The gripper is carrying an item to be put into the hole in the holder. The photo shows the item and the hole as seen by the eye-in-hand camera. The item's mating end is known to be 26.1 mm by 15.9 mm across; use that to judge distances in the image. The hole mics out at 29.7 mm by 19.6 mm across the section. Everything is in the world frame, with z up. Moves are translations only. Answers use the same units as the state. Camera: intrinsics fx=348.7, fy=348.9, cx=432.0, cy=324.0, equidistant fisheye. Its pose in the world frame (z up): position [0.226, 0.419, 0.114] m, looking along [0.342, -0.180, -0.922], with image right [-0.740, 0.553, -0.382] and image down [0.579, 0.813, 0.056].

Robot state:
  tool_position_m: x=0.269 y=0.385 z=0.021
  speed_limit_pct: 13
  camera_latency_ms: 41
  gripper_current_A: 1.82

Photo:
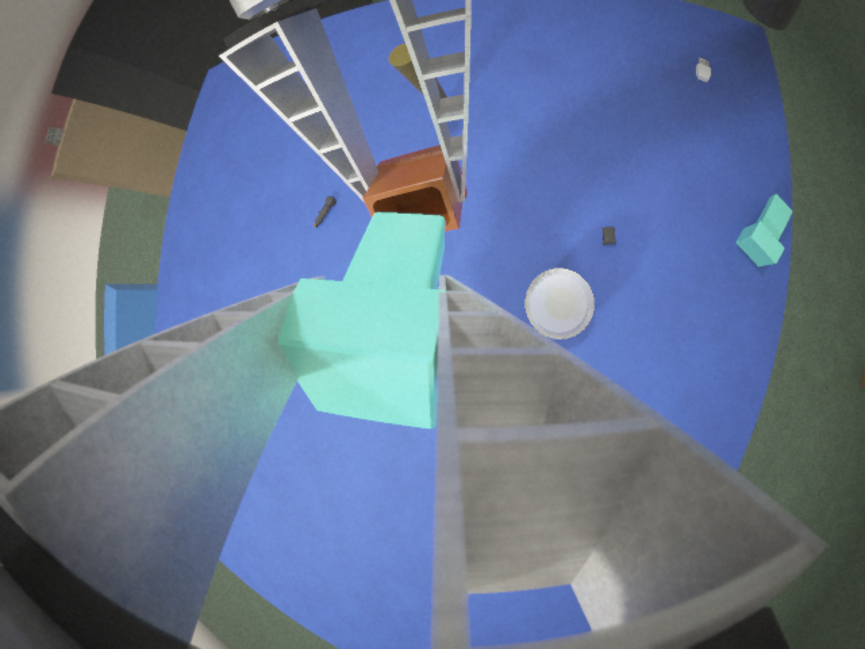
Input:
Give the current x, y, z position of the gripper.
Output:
x=0.269 y=0.385 z=0.021
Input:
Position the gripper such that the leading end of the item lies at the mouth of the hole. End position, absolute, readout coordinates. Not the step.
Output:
x=0.267 y=0.373 z=0.007
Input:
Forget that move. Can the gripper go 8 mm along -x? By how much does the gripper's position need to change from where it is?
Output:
x=-0.008 y=0.000 z=0.000
